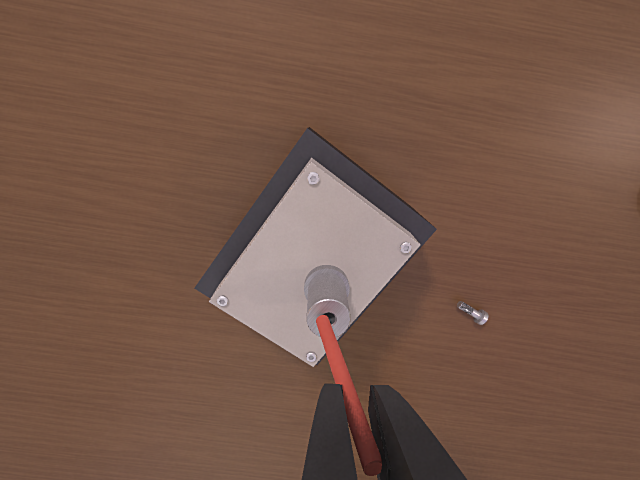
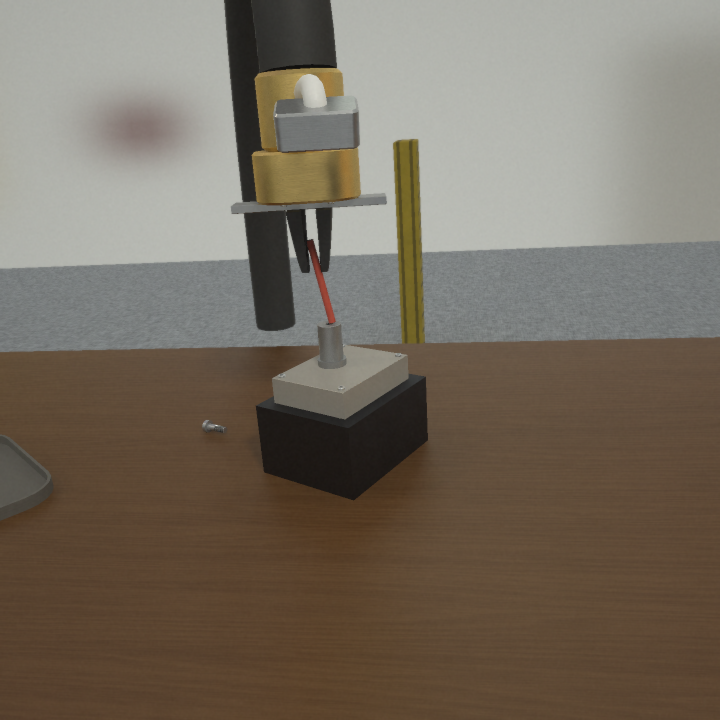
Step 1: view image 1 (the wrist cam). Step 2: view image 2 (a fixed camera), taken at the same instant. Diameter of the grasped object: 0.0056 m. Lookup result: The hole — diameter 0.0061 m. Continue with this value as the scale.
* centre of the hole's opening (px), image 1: (328, 319)
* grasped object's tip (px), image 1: (322, 320)
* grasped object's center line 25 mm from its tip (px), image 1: (336, 359)
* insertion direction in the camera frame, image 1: [-0.01, -0.31, 0.95]
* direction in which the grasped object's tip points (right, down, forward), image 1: [-0.20, -0.38, 0.91]
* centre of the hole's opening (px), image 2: (329, 323)
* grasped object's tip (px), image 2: (332, 322)
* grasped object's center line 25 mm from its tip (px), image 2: (324, 292)
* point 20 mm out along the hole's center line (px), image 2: (327, 299)
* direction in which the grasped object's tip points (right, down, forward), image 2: [0.25, 0.93, 0.26]
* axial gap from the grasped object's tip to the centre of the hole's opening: 0.7 mm
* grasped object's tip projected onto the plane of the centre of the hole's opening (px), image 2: (332, 323)
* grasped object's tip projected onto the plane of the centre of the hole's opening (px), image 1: (322, 319)
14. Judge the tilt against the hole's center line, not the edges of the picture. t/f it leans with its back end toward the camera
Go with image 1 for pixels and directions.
false
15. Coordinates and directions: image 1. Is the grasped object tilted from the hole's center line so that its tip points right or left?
left
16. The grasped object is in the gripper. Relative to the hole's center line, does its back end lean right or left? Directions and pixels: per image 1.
right
